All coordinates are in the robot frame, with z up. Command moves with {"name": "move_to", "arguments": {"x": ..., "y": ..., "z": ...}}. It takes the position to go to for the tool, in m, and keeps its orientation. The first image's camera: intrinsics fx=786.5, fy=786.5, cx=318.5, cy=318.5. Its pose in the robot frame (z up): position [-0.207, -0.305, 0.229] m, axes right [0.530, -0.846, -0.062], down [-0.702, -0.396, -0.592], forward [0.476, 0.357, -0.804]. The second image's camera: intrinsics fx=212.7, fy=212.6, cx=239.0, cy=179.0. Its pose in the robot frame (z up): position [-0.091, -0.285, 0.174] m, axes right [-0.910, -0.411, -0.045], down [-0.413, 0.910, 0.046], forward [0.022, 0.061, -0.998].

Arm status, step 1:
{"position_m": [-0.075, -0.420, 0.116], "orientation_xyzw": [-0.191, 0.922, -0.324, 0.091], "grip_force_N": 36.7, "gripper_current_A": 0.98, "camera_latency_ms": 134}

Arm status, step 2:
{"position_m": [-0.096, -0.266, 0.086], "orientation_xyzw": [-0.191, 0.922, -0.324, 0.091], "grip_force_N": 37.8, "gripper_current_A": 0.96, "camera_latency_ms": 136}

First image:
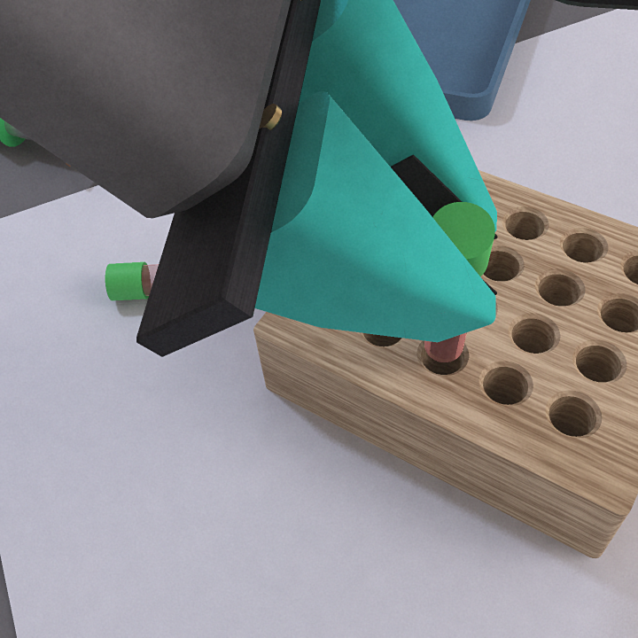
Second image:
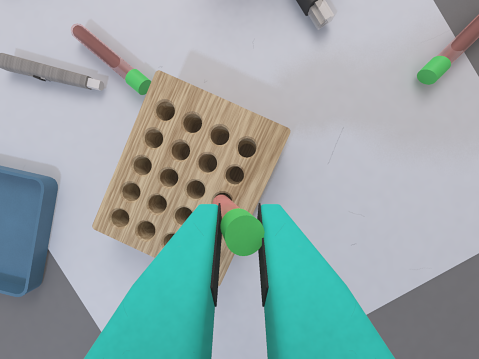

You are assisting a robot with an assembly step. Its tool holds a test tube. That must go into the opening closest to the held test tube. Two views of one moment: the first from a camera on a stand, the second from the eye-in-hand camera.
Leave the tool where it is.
{"name": "move_to", "arguments": {"x": -0.096, "y": -0.266, "z": 0.086}}

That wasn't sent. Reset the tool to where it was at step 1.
{"name": "move_to", "arguments": {"x": -0.075, "y": -0.420, "z": 0.116}}

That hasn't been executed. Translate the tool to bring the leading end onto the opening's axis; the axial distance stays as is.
{"name": "move_to", "arguments": {"x": -0.096, "y": -0.266, "z": 0.086}}
